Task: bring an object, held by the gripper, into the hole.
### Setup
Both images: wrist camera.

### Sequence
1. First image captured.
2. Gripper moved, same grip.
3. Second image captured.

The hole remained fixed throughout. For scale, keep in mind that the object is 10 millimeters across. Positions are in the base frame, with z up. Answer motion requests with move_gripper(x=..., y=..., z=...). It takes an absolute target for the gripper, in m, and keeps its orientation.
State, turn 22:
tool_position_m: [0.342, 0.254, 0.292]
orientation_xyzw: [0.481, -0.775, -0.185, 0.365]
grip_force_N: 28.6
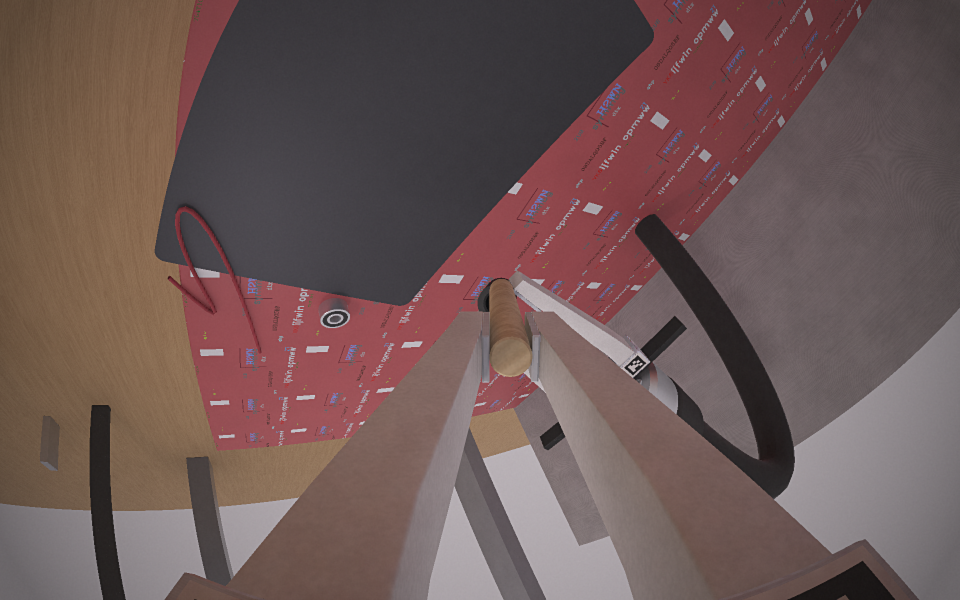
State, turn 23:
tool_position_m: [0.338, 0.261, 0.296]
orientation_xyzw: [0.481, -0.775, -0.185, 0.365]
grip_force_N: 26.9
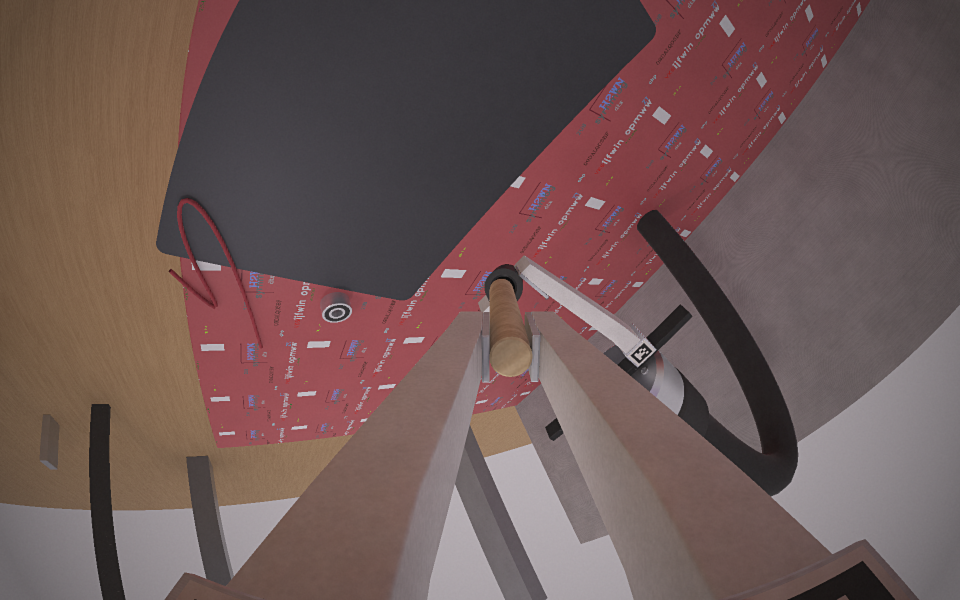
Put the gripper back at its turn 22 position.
move_gripper(x=0.342, y=0.254, z=0.292)
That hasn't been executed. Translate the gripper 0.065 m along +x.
move_gripper(x=0.403, y=0.261, z=0.296)
